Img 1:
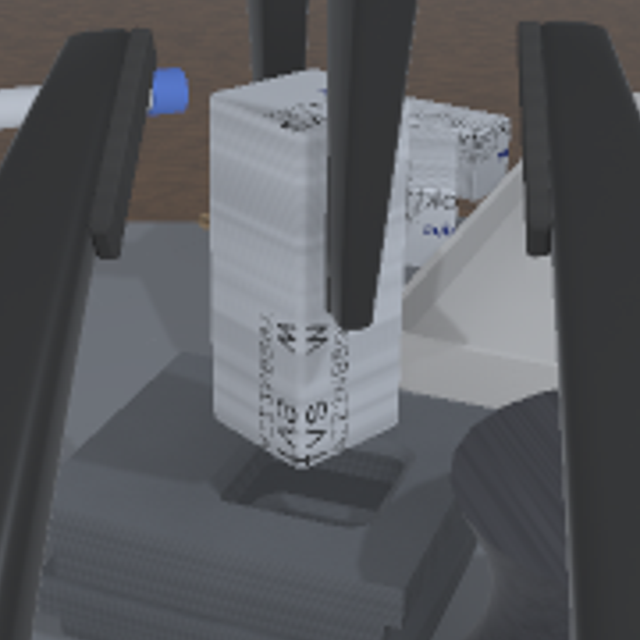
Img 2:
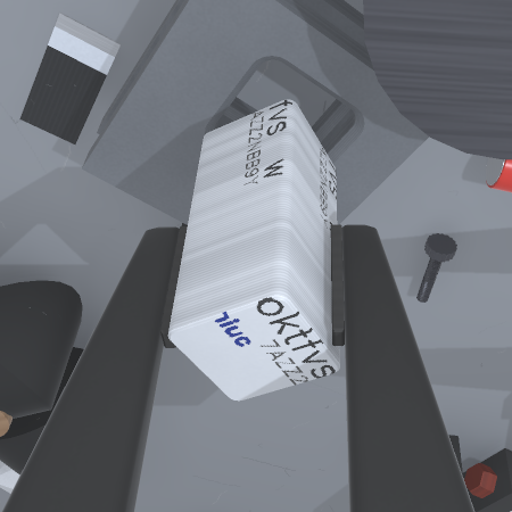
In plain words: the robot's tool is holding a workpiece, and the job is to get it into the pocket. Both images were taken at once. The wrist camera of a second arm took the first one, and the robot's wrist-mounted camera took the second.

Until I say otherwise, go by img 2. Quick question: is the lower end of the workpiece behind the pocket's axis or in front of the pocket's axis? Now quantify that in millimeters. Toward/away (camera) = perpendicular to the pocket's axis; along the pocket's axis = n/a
1 mm behind
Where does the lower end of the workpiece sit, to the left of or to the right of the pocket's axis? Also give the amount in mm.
2 mm left
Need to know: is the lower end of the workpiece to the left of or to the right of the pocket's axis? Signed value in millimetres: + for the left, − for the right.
2
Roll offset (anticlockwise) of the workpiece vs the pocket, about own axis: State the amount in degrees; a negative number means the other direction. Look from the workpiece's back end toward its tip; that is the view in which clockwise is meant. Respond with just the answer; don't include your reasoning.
-27
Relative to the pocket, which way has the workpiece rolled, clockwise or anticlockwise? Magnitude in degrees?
27 degrees clockwise
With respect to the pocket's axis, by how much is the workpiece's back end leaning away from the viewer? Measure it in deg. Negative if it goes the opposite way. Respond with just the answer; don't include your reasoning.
1
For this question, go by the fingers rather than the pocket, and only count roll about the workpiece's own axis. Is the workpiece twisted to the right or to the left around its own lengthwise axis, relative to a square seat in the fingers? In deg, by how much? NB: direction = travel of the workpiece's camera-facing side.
25 degrees left
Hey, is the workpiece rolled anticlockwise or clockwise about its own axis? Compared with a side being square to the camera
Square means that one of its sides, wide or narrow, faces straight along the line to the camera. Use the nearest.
anticlockwise
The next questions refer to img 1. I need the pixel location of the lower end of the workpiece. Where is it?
[305, 420]
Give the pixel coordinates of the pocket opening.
[314, 470]
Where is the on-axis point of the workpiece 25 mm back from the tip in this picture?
[306, 285]
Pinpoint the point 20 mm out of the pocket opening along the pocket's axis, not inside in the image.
[316, 365]
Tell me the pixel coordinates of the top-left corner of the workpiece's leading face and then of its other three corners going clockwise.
[212, 416], [310, 375], [399, 423], [300, 470]
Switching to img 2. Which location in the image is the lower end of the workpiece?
[271, 154]
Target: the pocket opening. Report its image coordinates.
[284, 129]
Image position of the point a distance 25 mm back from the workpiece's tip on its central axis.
[265, 230]
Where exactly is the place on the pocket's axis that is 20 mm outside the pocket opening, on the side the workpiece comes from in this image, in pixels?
[277, 183]
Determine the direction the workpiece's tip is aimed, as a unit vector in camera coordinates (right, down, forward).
[-0.01, -0.73, 0.68]
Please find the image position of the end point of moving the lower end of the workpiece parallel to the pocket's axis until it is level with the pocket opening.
[273, 132]
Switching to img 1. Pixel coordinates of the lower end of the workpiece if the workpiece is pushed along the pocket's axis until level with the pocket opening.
[305, 464]
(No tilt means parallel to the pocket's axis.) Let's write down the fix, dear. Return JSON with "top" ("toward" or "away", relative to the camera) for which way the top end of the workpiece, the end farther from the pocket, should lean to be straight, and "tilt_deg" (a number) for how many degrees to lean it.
{"top": "away", "tilt_deg": 2}
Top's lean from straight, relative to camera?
2° toward the camera.
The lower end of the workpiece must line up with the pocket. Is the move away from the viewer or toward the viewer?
toward
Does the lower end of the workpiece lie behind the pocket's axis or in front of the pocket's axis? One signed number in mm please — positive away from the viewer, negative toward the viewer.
2
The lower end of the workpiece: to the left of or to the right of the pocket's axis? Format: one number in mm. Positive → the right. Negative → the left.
-2
